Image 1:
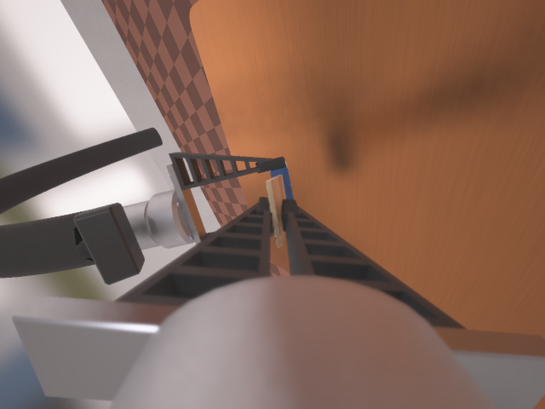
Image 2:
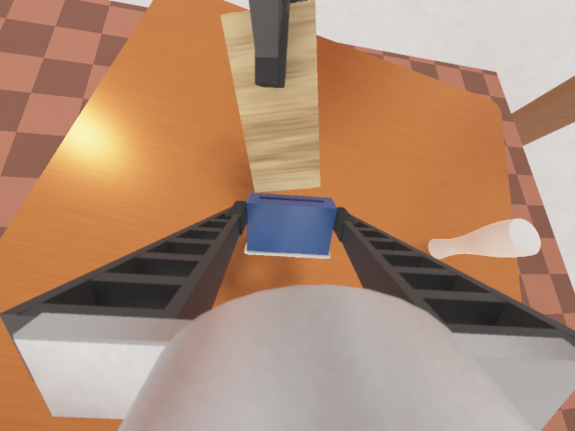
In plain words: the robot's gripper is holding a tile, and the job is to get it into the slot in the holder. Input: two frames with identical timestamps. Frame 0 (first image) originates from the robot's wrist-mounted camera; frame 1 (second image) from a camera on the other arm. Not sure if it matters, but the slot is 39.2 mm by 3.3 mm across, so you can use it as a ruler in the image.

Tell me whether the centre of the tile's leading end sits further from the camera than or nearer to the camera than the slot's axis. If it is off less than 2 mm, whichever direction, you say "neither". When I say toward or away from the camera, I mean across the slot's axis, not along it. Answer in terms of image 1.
Nearer
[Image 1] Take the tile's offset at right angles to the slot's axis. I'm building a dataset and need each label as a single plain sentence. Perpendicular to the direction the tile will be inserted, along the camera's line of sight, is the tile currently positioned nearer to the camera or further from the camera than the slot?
It is positioned nearer to the camera.
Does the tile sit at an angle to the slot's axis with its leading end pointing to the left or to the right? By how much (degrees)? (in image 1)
Right, 5°
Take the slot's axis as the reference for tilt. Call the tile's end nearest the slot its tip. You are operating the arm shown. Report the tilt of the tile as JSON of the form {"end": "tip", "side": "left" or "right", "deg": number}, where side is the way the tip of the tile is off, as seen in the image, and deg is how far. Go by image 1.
{"end": "tip", "side": "right", "deg": 5}
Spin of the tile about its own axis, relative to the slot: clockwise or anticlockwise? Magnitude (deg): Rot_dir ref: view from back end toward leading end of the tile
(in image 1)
Clockwise, 2°
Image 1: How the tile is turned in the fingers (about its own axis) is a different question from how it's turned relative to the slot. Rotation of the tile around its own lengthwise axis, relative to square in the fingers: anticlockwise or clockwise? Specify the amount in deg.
Anticlockwise, 15°
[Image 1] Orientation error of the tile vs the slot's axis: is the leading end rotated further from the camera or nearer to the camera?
Further
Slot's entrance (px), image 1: [284, 196]
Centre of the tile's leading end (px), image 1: [284, 195]
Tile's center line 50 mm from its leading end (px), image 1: [279, 204]
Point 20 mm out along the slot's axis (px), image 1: [285, 202]
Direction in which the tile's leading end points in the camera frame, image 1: [0.15, -0.18, 0.97]
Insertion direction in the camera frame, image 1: [0.02, -0.33, 0.94]
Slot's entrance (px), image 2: [291, 199]
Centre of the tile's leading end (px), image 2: [287, 189]
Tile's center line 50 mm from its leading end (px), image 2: [276, 94]
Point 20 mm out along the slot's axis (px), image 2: [294, 166]
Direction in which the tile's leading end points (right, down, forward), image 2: [0.11, 0.86, 0.50]
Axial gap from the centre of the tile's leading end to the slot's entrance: 6 mm
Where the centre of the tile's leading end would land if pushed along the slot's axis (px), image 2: [286, 199]
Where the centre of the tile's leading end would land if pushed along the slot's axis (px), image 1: [283, 193]
